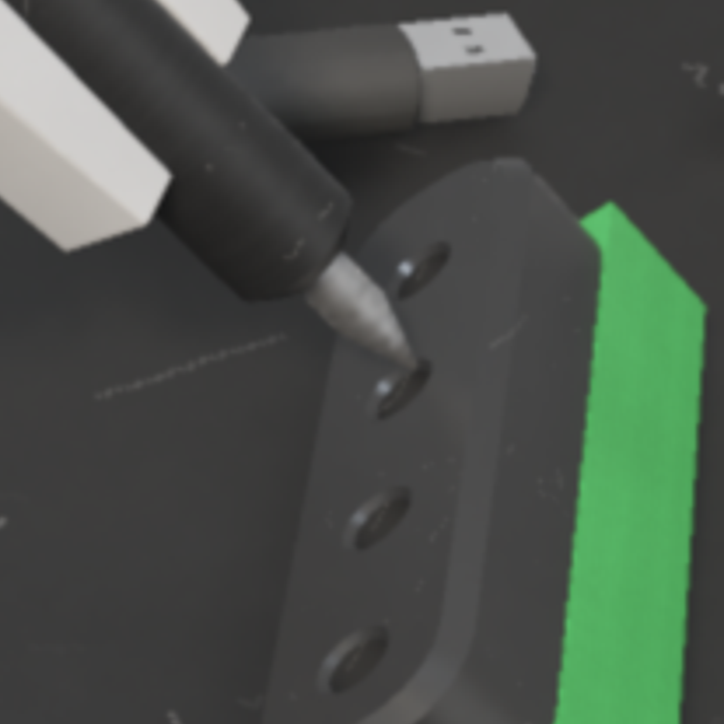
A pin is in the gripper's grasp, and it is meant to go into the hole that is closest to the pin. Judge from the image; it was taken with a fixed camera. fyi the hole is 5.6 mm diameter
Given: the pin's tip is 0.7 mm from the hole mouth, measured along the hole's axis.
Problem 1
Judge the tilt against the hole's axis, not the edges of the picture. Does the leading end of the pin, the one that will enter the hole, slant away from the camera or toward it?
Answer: away

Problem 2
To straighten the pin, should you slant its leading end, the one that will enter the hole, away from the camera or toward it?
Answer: toward

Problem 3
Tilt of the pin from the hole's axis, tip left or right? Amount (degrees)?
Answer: right, 1°

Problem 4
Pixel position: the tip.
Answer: (415,367)

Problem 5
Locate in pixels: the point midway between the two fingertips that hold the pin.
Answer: (156,133)

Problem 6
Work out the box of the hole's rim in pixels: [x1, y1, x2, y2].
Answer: [371, 364, 425, 414]

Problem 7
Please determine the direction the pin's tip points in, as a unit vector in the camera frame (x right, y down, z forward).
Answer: [0.72, 0.58, 0.38]

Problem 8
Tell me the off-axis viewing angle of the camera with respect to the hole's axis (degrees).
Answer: 65°

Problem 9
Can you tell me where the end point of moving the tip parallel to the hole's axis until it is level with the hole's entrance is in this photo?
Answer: (420,372)
